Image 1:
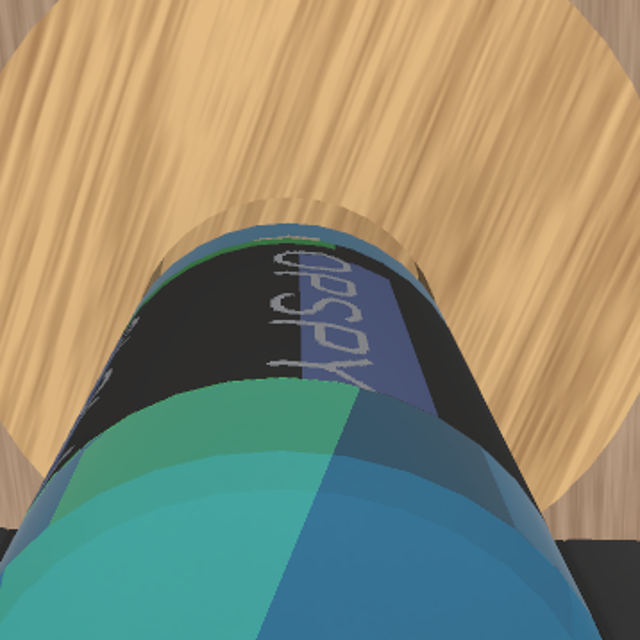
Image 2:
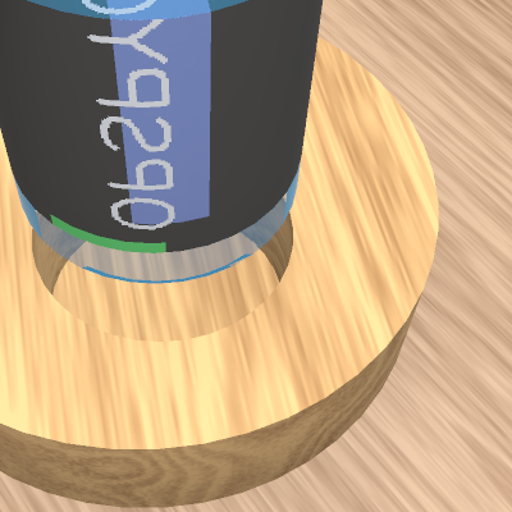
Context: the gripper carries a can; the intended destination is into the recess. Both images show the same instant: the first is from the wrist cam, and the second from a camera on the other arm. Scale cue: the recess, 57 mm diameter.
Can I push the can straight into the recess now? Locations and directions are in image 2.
Yes. It's lined up and straight, so guide it straight in.
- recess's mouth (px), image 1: [287, 347]
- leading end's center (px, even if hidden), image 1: [287, 383]
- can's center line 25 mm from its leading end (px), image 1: [286, 459]
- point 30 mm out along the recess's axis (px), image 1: [286, 421]
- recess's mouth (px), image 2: [163, 229]
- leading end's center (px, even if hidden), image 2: [159, 175]
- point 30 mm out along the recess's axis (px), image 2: [157, 132]
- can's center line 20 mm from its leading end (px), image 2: [154, 102]
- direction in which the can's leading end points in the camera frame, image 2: [-0.03, 0.54, 0.84]
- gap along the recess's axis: 17.2 mm
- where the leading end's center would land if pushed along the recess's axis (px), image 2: [162, 228]
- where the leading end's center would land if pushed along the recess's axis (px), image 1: [288, 344]
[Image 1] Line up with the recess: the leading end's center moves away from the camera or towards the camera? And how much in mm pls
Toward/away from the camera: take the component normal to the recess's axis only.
0.5 mm away
